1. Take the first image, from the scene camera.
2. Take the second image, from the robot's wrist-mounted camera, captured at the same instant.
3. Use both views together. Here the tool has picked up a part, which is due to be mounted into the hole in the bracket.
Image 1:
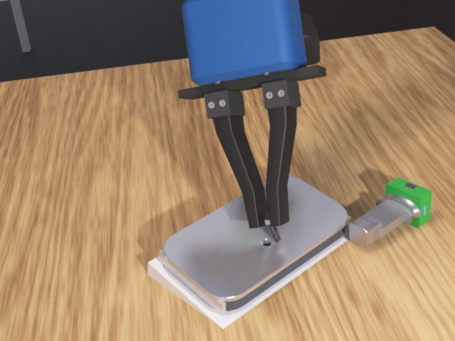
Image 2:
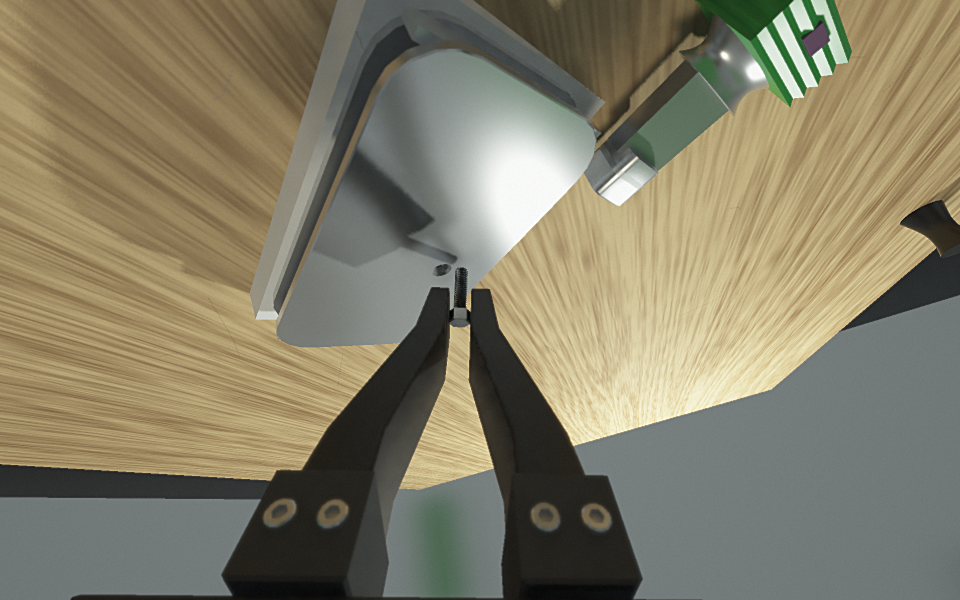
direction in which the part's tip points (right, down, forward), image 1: [0.31, 0.79, 0.53]
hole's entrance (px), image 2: [441, 270]
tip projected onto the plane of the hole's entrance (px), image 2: [459, 264]
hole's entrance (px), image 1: [266, 242]
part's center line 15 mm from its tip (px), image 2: [460, 304]
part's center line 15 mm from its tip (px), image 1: [271, 224]
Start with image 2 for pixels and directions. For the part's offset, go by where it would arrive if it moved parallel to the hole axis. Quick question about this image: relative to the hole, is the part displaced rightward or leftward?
It's displaced rightward.
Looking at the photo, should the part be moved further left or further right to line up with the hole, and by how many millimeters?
Further left, 7.3 mm
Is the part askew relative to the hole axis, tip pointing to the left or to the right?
right
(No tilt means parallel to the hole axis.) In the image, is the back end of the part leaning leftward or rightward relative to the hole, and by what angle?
Leftward, 20°
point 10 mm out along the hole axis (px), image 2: [449, 291]
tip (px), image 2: [461, 270]
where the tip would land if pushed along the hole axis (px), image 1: [277, 243]
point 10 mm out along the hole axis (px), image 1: [267, 231]
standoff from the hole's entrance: 2.9 mm
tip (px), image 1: [277, 240]
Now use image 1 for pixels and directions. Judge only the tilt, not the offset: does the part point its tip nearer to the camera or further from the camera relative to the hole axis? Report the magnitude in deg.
1° nearer
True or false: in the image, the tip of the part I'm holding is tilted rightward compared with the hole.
True
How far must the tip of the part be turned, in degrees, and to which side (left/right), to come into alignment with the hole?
20 degrees, left
